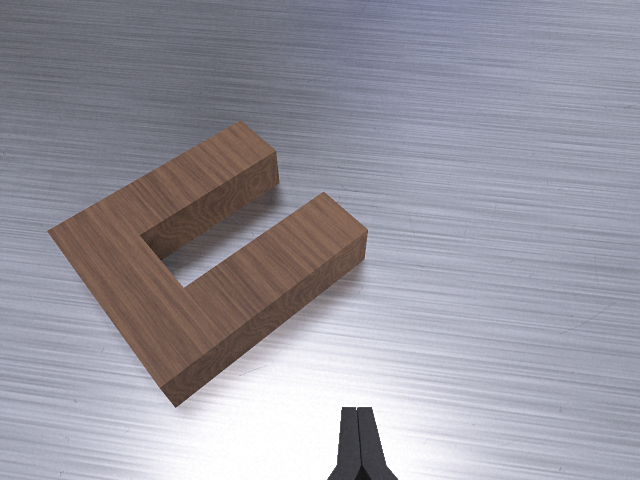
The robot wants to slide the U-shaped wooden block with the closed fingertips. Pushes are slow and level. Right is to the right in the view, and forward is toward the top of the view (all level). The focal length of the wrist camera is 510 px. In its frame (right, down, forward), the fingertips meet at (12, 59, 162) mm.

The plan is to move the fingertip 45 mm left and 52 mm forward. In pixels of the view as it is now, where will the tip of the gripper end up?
(231, 282)

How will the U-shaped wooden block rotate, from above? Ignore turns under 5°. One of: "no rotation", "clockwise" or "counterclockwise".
no rotation

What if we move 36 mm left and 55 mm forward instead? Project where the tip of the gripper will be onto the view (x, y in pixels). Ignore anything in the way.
(256, 275)

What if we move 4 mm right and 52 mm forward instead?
(360, 282)

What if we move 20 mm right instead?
(418, 426)
